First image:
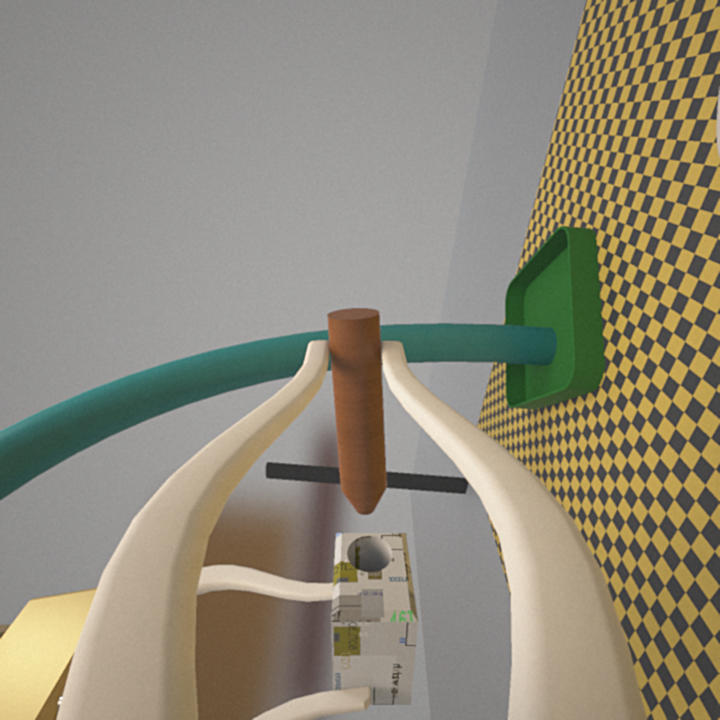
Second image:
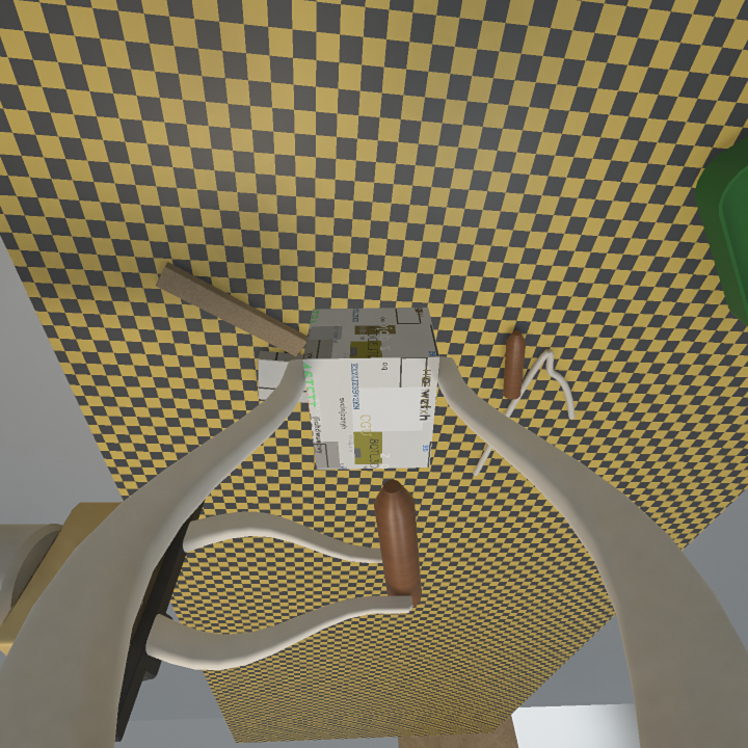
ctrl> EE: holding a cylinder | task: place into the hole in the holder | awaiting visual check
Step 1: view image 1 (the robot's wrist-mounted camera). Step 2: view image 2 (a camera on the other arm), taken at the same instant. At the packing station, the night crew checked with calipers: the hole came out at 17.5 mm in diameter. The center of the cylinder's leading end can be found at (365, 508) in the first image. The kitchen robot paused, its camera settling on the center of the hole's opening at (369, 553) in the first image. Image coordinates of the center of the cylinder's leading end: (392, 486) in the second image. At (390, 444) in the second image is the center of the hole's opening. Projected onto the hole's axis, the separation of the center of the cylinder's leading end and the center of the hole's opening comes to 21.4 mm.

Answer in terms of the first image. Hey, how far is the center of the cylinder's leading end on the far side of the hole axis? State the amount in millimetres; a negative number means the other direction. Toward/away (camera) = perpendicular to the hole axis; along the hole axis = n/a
1
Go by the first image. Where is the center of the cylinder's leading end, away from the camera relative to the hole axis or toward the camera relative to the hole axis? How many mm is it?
away, 1 mm
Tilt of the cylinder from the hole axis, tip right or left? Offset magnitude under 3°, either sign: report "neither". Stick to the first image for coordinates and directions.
right
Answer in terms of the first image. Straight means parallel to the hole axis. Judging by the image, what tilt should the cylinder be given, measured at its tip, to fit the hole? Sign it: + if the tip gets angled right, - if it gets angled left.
-4°
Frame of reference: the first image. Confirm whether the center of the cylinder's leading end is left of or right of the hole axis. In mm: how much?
left, 2 mm
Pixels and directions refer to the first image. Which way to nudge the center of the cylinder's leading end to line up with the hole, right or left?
right
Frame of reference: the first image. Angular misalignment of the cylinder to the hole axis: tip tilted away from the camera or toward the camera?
toward
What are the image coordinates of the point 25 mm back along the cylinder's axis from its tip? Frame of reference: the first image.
(361, 449)
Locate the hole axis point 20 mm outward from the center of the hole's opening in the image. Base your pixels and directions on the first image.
(370, 513)
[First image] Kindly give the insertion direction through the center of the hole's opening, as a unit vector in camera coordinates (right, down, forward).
[-0.01, 0.92, 0.39]
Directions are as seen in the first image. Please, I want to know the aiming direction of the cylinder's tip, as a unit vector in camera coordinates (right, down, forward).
[0.05, 0.95, 0.31]
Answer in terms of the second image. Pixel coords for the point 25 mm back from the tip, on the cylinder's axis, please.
(396, 527)
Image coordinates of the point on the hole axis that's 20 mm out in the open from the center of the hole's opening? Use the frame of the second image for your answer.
(390, 480)
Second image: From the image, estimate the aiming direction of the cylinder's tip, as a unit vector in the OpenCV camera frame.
[-0.10, -0.84, -0.54]
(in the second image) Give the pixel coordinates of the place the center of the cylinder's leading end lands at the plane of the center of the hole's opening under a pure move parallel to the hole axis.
(393, 448)
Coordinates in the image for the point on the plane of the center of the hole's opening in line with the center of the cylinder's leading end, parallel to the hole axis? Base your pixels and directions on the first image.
(364, 551)
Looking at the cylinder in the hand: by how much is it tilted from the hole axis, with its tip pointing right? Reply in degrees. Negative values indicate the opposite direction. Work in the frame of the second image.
-5
